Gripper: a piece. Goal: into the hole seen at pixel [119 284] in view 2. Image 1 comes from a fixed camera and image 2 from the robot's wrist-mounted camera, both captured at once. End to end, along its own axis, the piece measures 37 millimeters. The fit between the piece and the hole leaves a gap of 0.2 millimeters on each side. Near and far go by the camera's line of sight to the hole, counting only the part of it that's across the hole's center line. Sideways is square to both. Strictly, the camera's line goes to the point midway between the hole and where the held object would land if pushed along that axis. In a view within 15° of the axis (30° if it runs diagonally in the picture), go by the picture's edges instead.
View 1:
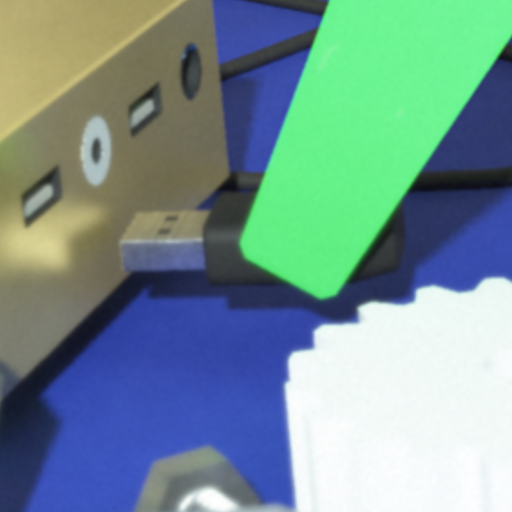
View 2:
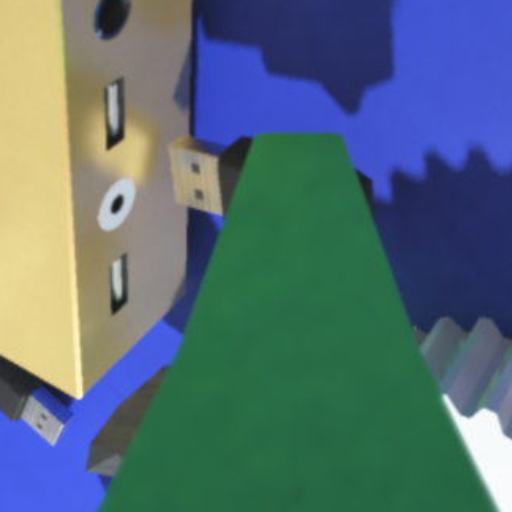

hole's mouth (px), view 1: (42, 196)
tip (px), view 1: (129, 241)
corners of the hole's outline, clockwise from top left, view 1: (20, 195), (59, 163), (63, 197), (25, 230)
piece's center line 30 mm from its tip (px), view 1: (344, 235)
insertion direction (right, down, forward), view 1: [-0.89, -0.02, 0.45]
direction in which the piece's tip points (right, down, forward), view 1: [-0.95, 0.04, 0.30]
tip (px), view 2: (179, 168)
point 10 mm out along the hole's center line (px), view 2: (163, 307)
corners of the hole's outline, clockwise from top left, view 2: (109, 266), (127, 250), (128, 301), (111, 317)
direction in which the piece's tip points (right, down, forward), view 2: [-0.86, -0.16, 0.49]
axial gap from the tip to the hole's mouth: 3 mm
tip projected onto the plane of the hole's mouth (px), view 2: (165, 162)
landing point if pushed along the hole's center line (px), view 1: (108, 240)
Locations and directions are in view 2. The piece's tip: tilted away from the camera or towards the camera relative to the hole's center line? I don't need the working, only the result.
away
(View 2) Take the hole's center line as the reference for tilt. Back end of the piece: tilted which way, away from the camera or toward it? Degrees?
Toward the camera, 8°
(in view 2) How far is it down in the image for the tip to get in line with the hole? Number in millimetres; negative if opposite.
23
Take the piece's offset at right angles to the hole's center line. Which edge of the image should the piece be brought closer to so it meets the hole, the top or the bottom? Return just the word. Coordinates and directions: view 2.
bottom
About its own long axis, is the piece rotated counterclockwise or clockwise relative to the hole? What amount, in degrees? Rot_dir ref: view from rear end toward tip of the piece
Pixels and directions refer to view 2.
clockwise, 1 degree
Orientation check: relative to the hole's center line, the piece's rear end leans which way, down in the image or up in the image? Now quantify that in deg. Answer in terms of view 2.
up, 7 degrees
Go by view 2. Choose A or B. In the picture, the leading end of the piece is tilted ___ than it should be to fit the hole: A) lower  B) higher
A
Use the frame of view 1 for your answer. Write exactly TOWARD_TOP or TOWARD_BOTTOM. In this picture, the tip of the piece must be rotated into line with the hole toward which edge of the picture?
TOWARD_TOP
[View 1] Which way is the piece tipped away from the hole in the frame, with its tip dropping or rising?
dropping
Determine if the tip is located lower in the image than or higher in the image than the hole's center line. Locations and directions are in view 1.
lower
